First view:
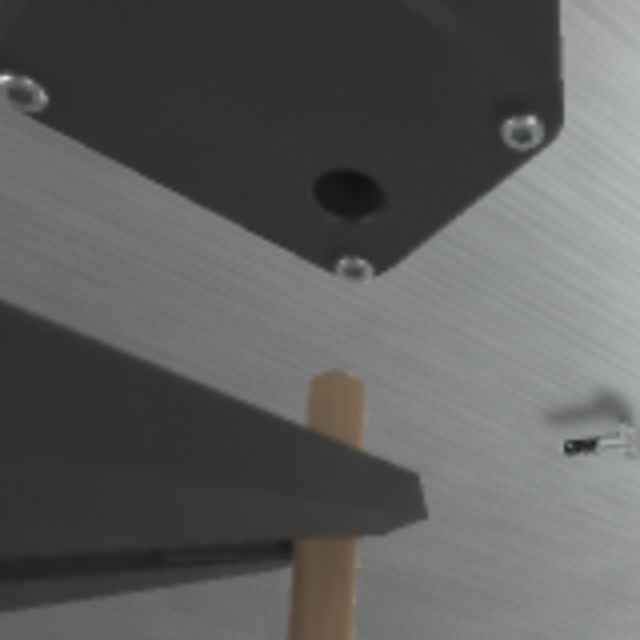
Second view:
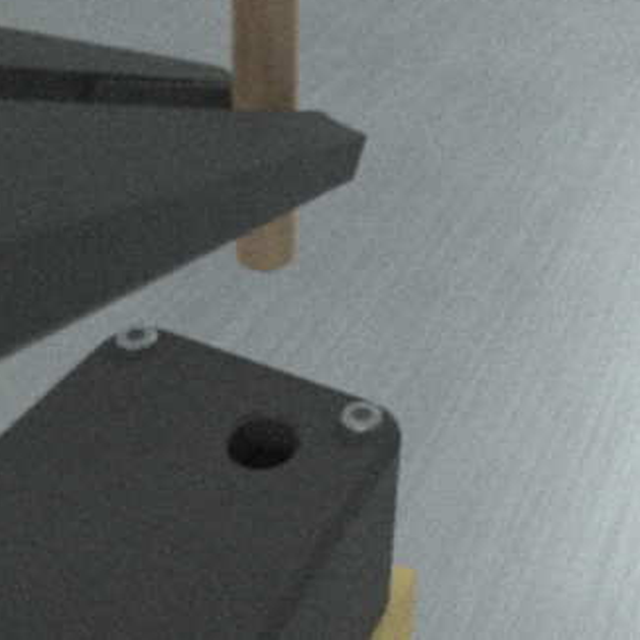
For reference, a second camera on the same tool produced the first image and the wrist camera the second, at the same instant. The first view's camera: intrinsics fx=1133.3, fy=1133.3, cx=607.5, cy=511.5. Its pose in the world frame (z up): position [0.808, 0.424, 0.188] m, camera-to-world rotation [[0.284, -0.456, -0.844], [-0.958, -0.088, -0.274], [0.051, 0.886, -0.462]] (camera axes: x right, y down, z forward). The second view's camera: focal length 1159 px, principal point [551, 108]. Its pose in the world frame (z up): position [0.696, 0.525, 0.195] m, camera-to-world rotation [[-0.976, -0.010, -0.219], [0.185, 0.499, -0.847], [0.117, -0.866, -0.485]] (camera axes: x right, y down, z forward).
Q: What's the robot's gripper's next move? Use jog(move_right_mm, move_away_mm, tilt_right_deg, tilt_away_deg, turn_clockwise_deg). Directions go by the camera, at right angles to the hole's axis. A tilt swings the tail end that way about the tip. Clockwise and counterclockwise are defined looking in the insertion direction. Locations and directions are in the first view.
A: jog(-0.4, -0.4, 0, 0, 0)
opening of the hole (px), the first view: [347, 198]
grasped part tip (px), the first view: [338, 381]
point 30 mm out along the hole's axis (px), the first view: [332, 402]
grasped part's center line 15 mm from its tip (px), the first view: [329, 497]
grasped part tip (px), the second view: [265, 261]
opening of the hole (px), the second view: [262, 440]
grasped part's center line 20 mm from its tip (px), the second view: [265, 104]
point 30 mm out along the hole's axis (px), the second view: [261, 239]
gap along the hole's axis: 26.7 mm
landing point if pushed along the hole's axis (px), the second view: [266, 437]
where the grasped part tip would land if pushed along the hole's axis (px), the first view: [351, 201]
